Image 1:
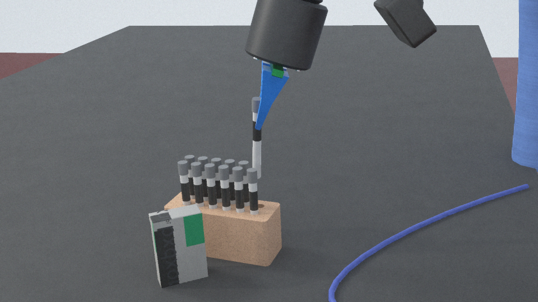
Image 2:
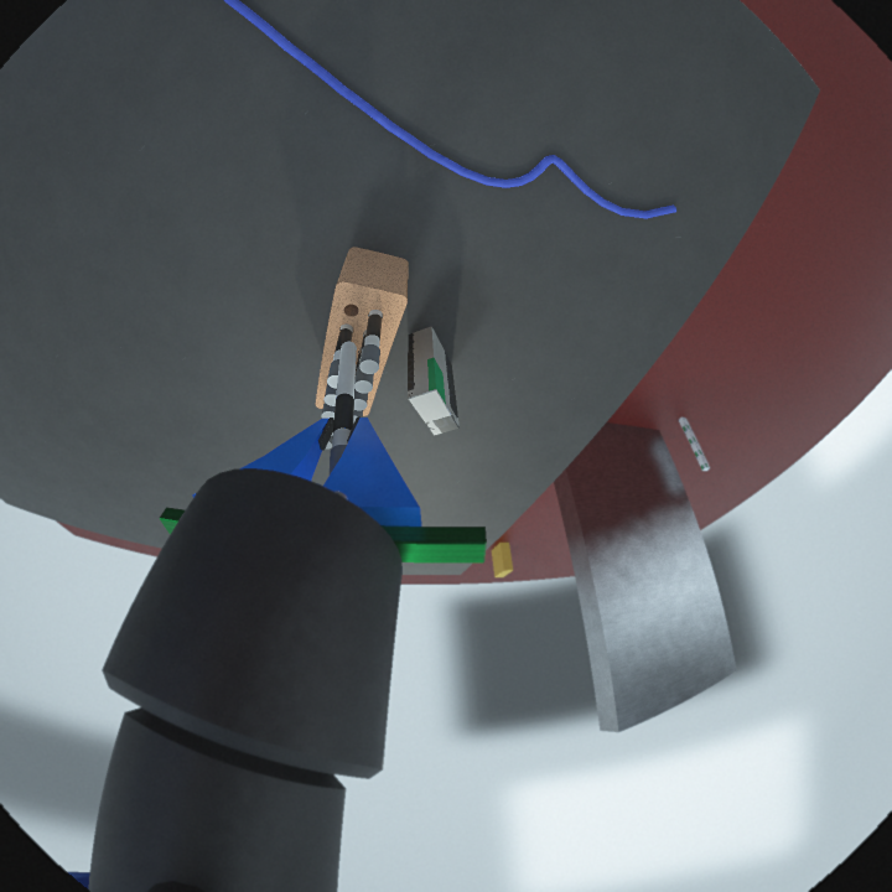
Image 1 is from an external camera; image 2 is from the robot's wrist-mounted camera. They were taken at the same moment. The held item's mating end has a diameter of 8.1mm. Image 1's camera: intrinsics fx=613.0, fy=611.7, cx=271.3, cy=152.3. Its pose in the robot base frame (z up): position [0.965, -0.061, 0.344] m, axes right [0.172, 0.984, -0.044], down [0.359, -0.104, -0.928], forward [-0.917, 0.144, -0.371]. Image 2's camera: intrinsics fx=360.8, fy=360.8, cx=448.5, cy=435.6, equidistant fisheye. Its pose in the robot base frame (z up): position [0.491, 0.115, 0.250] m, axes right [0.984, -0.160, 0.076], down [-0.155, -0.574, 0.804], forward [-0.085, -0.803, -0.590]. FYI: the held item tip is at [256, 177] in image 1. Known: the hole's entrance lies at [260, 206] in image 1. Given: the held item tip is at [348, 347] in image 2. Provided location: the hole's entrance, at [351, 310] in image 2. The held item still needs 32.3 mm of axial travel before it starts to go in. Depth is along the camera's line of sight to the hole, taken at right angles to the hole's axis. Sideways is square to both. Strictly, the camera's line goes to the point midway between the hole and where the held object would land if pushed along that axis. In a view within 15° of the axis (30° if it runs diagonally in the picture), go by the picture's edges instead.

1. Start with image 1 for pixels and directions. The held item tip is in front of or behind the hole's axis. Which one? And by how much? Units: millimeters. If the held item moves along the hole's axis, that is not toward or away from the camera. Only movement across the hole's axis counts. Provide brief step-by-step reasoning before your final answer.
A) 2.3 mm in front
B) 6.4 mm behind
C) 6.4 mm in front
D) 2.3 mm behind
Image 1: tip at [256, 177], hole at [260, 206]
Image 2: tip at [348, 347], hole at [351, 310]
Let g be the gap along the axis, d the offset away from image 1's camera, and s the offset to the right in image 1
s ≈ -1.7 mm
In image 1 it looks 27.8 mm out along the axis: 0.89 g + 0.45 d = 27.8
In image 2 it looks 2.8 mm across the axis (right is positive): -0.92 d - 0.38 s = 2.8
Solving: g = 32.4 mm, d = -2.3 mm
So: A

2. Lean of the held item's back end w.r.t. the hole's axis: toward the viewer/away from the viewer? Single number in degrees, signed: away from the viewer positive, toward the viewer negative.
-5
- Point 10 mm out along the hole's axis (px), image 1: [259, 196]
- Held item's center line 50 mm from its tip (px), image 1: [257, 129]
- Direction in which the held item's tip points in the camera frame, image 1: [-0.02, 0.89, 0.45]
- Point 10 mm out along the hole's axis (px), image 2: [349, 320]
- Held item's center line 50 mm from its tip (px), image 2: [344, 417]
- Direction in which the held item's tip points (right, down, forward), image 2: [-0.16, -0.76, 0.63]
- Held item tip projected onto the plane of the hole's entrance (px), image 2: [355, 312]
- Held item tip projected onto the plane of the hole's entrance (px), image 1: [258, 207]
